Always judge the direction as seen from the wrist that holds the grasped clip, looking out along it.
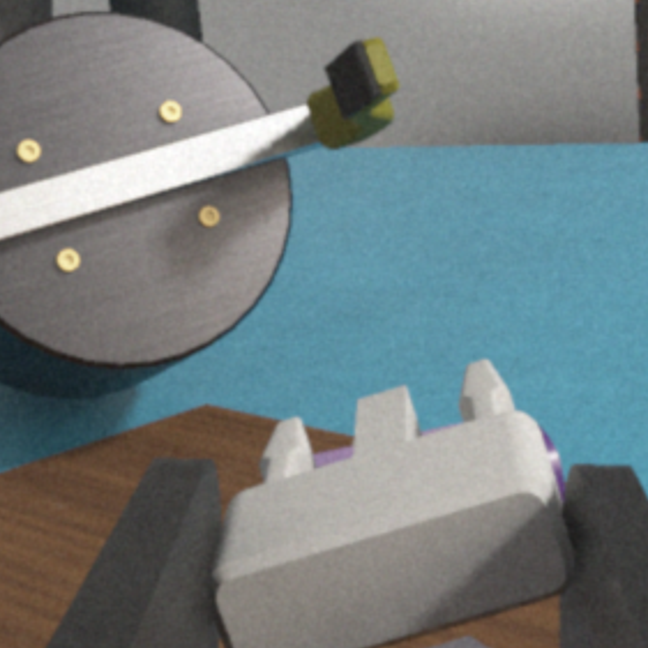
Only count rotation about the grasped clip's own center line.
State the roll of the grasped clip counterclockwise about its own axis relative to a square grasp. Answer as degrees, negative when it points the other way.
18.6
